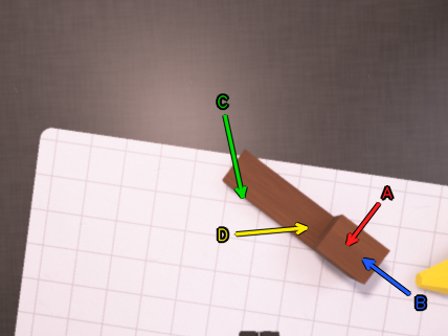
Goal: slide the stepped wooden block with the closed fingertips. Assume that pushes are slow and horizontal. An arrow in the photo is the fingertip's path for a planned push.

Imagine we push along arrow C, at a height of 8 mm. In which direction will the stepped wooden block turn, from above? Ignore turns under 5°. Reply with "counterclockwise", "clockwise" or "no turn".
counterclockwise
